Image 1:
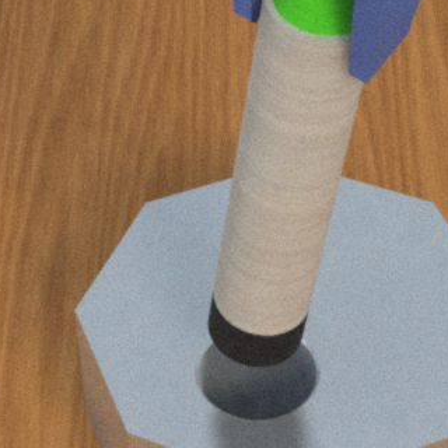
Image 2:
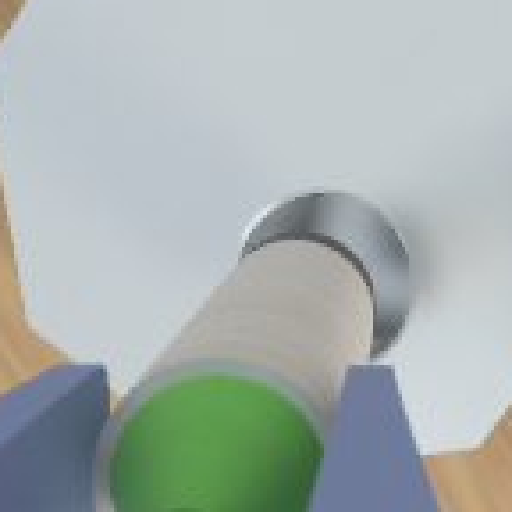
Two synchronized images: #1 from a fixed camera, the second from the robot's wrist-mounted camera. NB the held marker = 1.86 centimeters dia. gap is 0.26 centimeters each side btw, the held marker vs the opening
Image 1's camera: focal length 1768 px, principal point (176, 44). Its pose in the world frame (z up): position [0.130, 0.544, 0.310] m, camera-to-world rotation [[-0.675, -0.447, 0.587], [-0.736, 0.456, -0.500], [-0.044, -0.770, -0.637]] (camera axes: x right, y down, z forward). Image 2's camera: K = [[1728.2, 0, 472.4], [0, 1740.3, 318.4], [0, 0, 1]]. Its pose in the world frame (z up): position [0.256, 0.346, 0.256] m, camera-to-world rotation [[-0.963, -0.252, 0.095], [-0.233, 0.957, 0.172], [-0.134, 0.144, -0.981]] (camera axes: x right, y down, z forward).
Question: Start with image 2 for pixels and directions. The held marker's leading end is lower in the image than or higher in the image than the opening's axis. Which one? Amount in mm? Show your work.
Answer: Leading end at (301, 304), opening at (322, 284)
Gap along the axis ≈ 13.1 mm
Pushed straight in, it lands at (324, 291)
Its miss has a component of 6.8 px toward the bottom of the picture
Scale that way ≈ 7.59 px/mm
Offset = 6.8 / 7.59 = 0.9 mm
Final answer: 0.9 mm lower
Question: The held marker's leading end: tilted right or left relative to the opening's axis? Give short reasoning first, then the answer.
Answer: Leading end at (301, 304)
50 mm back along its center line: (266, 380)
If it were straight, that would be at (181, 376)
The difference has a component of 83.1 px right
At about 10.14 px/mm, that's 83.1 / 10.14 = 8.2 mm
Its back end leans asin(8.2 / 50) = 9° that way, so its leading end points left
Final answer: Left
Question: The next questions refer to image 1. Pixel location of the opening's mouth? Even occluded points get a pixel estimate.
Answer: (257, 370)
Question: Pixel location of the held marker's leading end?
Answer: (254, 329)
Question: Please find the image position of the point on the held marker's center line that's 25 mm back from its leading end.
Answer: (271, 250)
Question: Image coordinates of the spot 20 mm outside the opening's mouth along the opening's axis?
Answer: (255, 302)
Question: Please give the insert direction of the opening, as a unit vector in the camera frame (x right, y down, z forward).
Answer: [0.04, 0.77, 0.64]
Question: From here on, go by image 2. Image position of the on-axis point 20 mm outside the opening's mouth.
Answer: (286, 305)
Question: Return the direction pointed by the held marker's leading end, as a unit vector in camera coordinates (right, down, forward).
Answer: [-0.03, -0.15, 0.99]
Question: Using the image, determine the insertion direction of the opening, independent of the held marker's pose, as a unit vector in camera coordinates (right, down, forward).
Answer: [0.13, -0.14, 0.98]
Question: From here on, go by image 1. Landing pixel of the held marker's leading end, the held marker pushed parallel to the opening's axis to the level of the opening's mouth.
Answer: (255, 373)
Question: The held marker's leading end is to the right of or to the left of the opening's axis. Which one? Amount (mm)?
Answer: 0.3 mm left
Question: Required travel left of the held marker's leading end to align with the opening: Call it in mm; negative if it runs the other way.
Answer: -0.3
